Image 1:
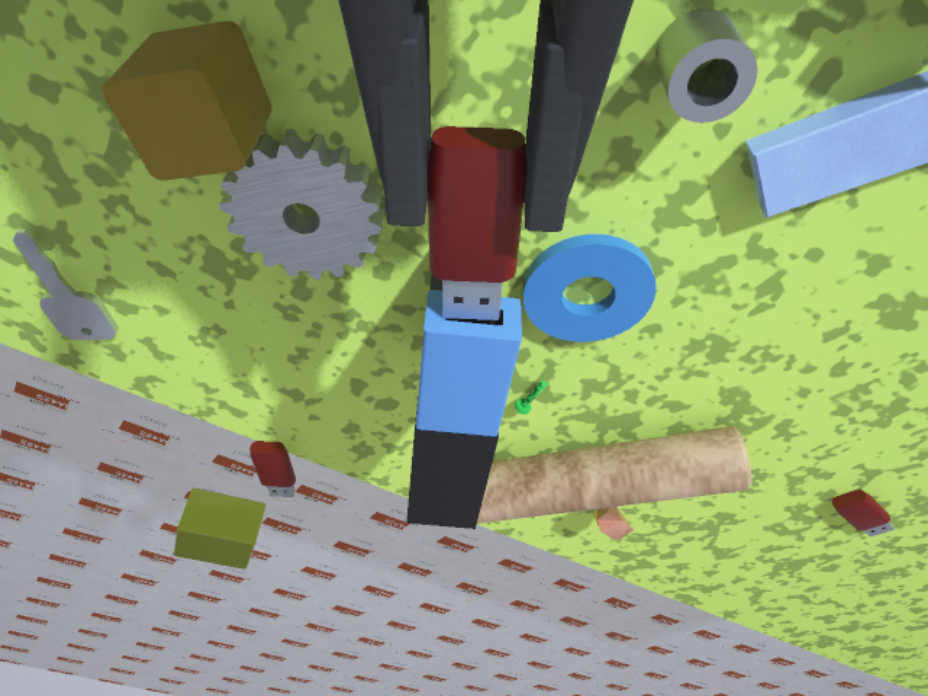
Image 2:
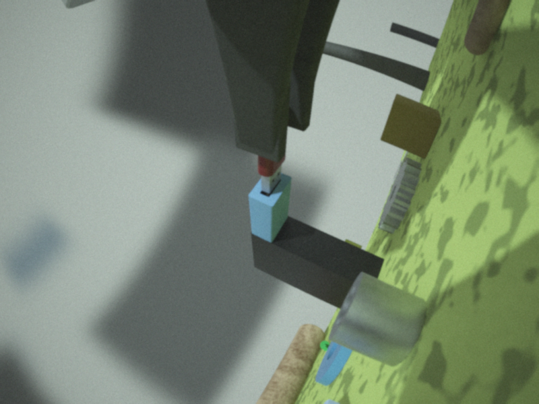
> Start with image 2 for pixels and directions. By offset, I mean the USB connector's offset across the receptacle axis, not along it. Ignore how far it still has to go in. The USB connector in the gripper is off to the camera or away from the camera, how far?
Away from the camera, 0.7 mm.
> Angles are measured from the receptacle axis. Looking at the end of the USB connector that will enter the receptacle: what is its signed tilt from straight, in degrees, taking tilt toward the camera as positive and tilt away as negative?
5.0°
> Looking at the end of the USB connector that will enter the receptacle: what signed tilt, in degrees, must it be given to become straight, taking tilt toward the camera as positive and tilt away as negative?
-5.0°
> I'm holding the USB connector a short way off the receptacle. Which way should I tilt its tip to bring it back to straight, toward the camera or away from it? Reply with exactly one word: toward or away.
away
